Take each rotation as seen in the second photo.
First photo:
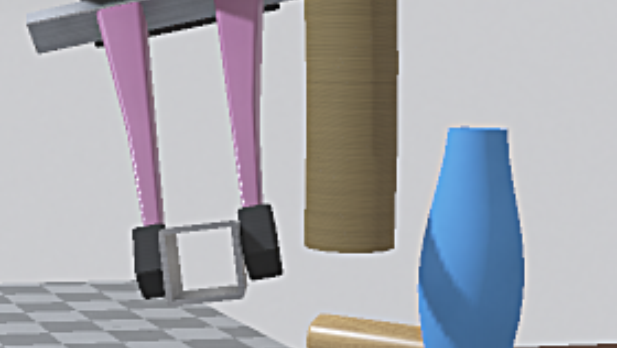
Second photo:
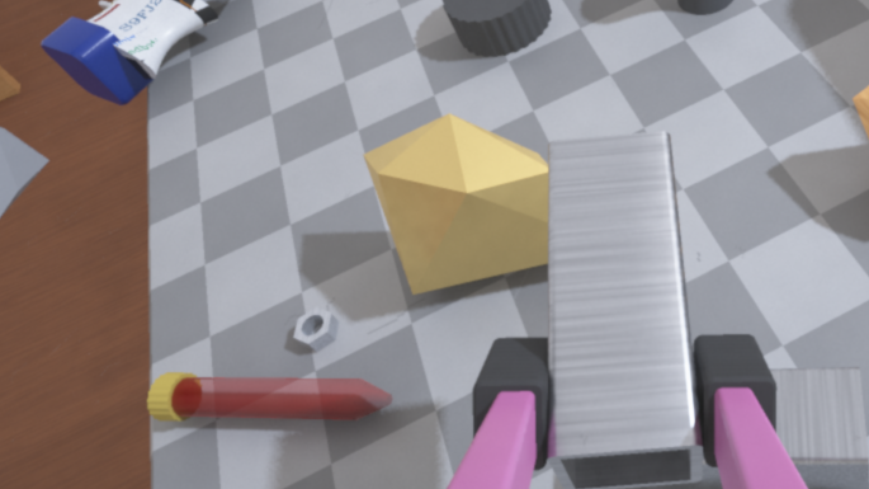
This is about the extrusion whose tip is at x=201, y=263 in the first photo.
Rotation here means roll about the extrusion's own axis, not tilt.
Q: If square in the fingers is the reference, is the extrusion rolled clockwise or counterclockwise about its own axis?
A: Counterclockwise
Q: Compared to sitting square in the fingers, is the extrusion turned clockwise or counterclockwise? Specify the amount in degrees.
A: 3.8 degrees counterclockwise
